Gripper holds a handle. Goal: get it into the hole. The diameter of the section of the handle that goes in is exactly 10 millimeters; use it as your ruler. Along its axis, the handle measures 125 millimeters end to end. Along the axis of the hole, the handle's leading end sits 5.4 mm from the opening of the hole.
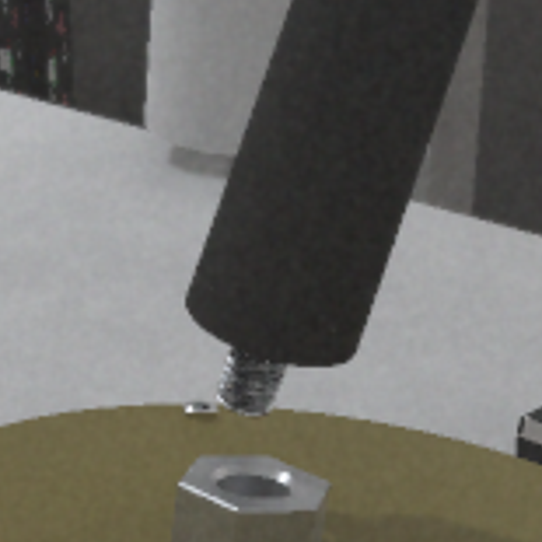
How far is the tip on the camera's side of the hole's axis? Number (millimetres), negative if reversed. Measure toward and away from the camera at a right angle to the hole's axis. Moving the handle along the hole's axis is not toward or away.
-21.3
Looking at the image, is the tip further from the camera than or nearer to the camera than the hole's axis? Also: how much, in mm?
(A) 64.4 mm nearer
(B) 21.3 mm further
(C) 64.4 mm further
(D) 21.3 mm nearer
B
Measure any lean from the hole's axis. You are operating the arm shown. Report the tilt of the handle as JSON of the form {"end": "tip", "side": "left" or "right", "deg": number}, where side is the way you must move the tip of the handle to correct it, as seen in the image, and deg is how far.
{"end": "tip", "side": "right", "deg": 10.7}
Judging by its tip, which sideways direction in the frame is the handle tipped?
Left
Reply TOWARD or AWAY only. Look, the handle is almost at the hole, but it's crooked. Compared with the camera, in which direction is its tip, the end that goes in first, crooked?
AWAY
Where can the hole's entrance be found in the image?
(254, 481)
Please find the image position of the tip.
(242, 402)
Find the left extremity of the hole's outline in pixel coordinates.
(217, 476)
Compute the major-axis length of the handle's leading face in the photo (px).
58 px
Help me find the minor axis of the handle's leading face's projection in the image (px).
25 px
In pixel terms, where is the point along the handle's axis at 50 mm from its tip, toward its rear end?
(343, 117)
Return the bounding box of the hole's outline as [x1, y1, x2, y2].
[217, 467, 292, 495]
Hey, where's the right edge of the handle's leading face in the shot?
(270, 410)
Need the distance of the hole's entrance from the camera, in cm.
24.8 cm
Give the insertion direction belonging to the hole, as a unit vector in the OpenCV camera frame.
[-0.06, 0.92, 0.39]
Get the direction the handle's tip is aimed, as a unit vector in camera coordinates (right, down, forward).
[-0.21, 0.82, 0.54]
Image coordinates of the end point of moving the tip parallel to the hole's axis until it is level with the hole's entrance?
(238, 433)
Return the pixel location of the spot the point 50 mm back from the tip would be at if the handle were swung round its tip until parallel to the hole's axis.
(282, 96)
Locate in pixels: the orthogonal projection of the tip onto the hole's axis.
(259, 448)
